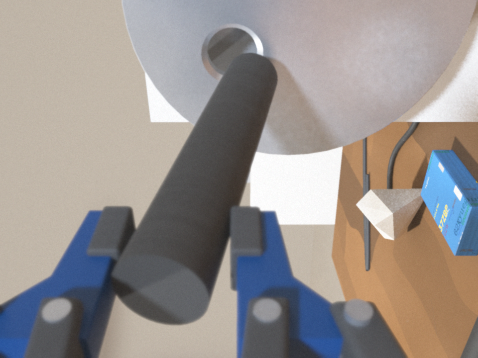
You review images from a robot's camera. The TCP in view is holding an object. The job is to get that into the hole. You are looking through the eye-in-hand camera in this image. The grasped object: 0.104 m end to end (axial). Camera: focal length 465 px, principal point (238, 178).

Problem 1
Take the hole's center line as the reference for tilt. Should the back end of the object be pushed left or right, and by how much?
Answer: Right, 11°

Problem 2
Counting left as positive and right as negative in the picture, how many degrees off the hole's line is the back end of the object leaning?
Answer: 11°

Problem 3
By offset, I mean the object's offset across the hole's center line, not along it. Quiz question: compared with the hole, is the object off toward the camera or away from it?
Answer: Away from it

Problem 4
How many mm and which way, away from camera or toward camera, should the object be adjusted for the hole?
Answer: 5 mm toward the camera.

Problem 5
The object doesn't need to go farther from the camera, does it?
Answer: No, it doesn't.

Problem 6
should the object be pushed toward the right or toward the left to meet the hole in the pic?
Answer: toward the left

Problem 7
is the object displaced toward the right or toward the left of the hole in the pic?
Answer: toward the right
